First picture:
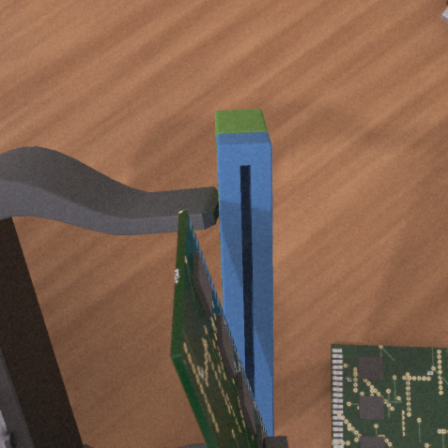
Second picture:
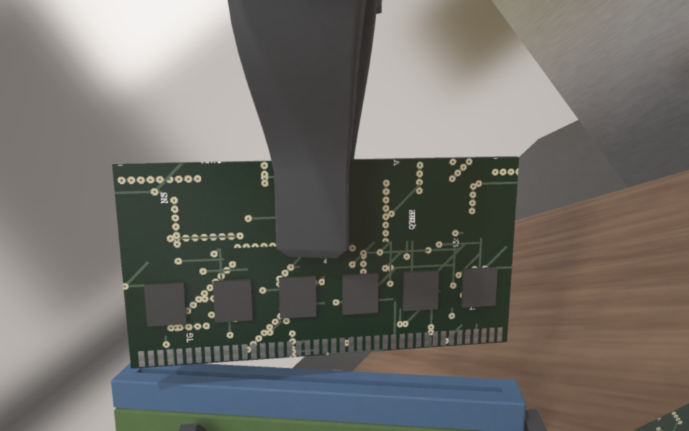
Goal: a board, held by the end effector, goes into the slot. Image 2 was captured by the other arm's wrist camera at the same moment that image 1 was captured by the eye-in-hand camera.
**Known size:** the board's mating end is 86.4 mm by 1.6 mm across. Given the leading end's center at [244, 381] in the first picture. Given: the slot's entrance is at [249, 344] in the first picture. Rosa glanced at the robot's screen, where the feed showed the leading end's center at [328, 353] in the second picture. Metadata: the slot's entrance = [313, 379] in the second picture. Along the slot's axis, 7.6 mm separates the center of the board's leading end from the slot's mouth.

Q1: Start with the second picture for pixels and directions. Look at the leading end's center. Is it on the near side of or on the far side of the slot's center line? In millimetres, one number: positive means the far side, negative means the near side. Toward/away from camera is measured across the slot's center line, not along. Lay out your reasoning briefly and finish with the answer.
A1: The second picture: leading end at [328, 353], slot at [313, 379]
The first picture: leading end at [244, 381], slot at [249, 344]
Let g be the gap along the axis, d the offset away from the second picture's camera, and s the offset to the right in the second picture
s ≈ 3.6 mm
In the second picture it looks 5.6 mm out along the axis: 0.88 g + 0.48 d - 0.01 s = 5.6
In the first picture it looks -1.8 mm across the axis (right is positive): 1.0 d + 0.09 s = -1.8
Solving: g = 7.6 mm, d = -2.1 mm
Final answer: -2.1
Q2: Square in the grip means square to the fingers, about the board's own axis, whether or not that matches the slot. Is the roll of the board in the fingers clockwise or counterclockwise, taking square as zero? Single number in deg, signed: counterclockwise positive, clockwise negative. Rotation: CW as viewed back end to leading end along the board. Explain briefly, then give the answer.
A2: Across its leading end, its midline runs from [141, 366] to [497, 341]
Square in the fingers, that would run from [157, 345] to [512, 362]
So it's rolled about 15° counterclockwise
Final answer: +15
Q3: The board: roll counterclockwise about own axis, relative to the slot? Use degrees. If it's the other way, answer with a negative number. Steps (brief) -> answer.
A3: Across its leading end, its midline runs from [141, 366] to [497, 341]
Matched to the slot, that would run from [157, 345] to [512, 362]
So it's rolled about 15° counterclockwise
Final answer: +15
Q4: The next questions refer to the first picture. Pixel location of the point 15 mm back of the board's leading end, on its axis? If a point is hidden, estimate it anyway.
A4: [249, 432]
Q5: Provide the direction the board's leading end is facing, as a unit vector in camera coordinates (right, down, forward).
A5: [-0.05, -0.38, 0.92]
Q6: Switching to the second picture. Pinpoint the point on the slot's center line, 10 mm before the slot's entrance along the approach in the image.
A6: [312, 340]
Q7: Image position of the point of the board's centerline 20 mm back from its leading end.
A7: [327, 270]
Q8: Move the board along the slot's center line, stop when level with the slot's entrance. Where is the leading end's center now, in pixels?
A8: [328, 383]
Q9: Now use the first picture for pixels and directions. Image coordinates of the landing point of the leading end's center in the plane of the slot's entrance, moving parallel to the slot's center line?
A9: [242, 358]
